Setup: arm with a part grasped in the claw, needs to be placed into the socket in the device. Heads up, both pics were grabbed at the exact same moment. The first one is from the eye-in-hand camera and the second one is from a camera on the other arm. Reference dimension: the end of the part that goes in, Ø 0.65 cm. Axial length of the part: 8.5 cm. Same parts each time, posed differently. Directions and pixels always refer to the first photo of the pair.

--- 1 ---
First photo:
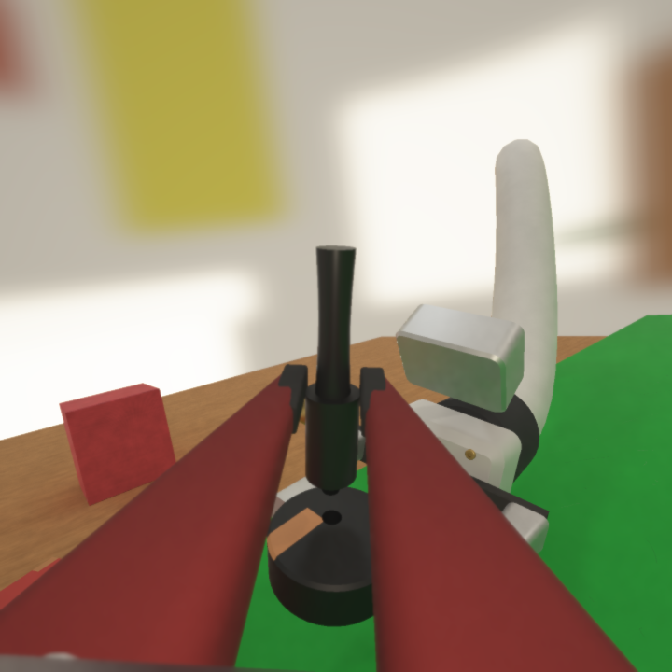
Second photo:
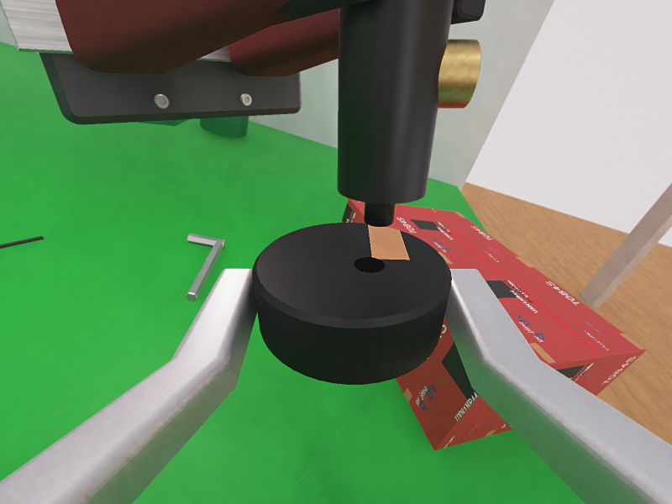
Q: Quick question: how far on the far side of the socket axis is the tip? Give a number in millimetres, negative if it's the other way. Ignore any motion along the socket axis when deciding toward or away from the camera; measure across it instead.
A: +1
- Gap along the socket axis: 11 mm

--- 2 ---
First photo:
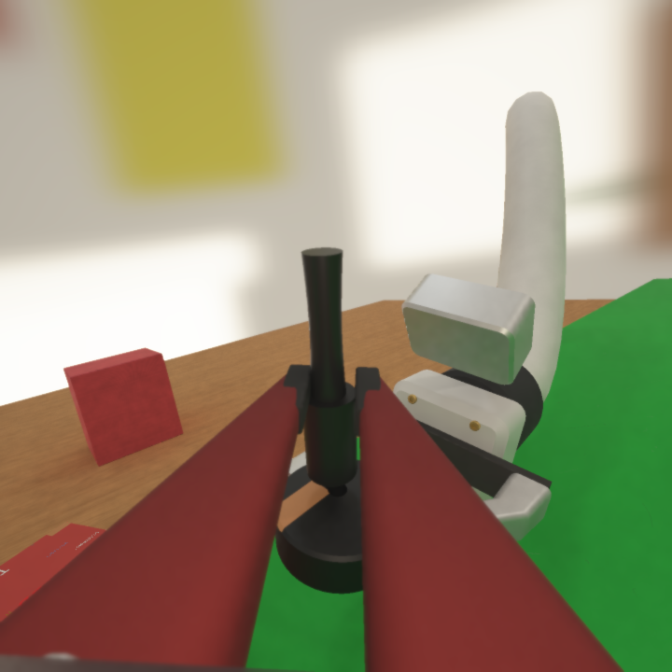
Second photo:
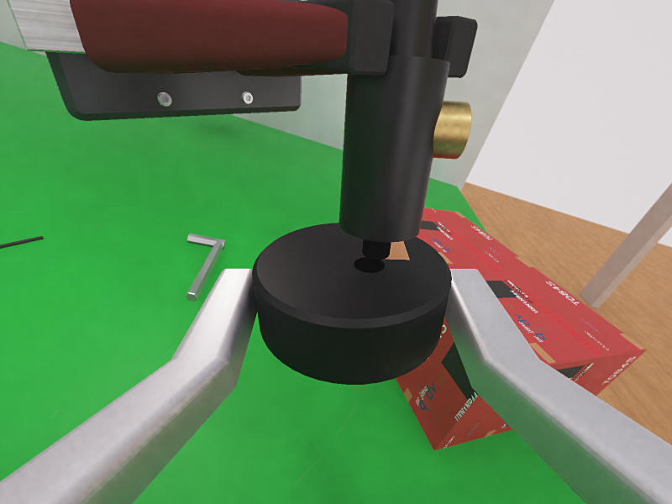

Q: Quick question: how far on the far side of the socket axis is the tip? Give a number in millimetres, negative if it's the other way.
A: 0
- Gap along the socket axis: 2 mm

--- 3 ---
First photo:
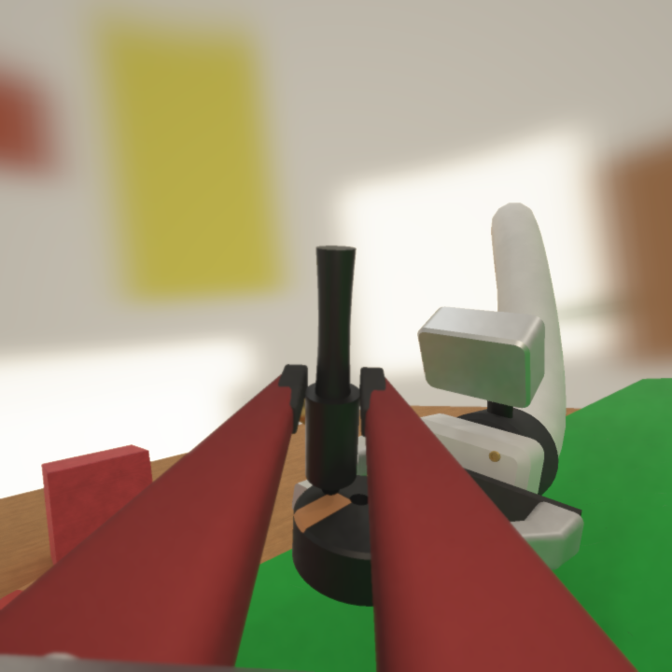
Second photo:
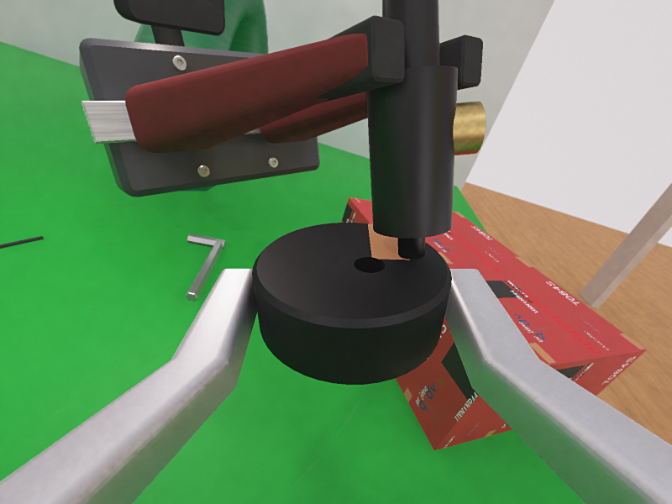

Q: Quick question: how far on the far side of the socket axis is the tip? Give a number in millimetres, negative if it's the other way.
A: +4
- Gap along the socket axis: 1 mm
